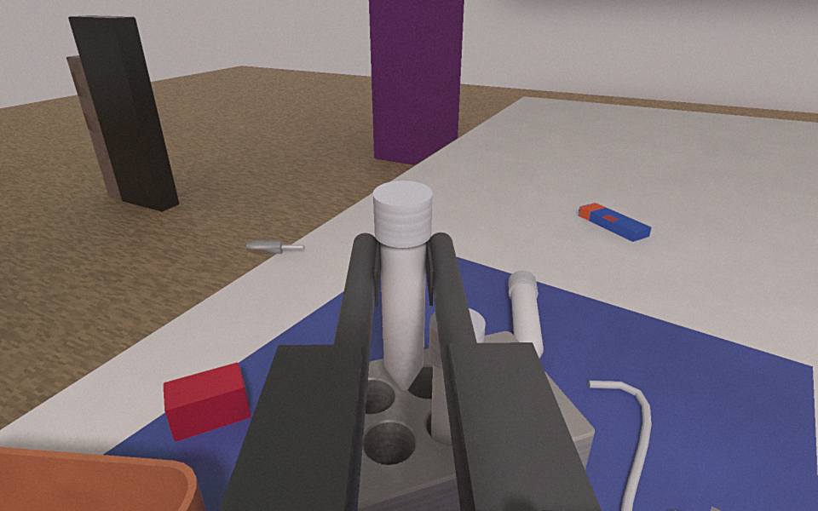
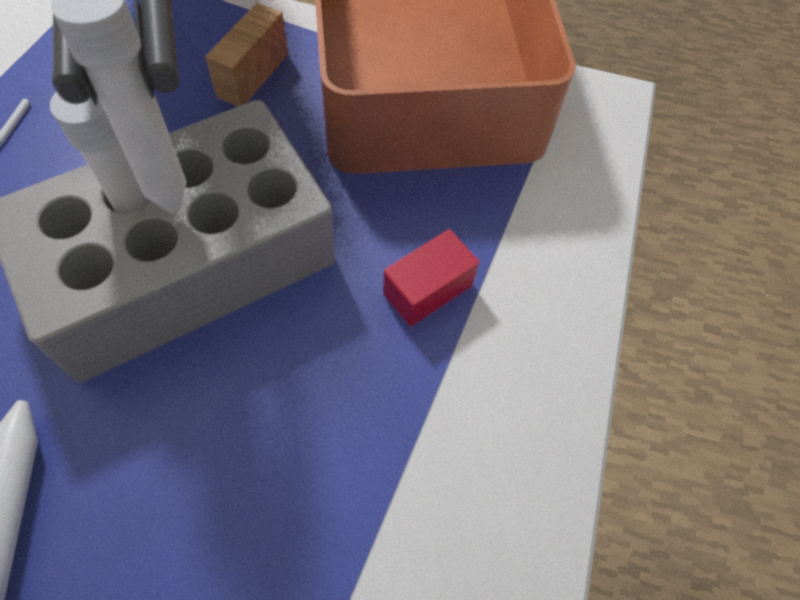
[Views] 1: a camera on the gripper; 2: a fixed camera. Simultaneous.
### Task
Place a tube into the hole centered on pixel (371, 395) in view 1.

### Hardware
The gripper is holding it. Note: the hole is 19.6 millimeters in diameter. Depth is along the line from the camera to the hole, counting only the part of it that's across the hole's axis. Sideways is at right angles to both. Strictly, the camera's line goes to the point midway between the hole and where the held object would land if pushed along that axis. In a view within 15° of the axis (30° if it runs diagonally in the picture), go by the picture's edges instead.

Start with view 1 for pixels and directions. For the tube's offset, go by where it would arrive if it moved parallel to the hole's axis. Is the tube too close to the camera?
Yes.
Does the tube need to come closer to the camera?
No.
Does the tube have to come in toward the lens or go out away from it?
out
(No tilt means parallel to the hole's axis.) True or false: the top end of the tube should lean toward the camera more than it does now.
False
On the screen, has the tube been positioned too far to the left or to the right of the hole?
It has been positioned too far to the right.
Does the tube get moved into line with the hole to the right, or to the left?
left
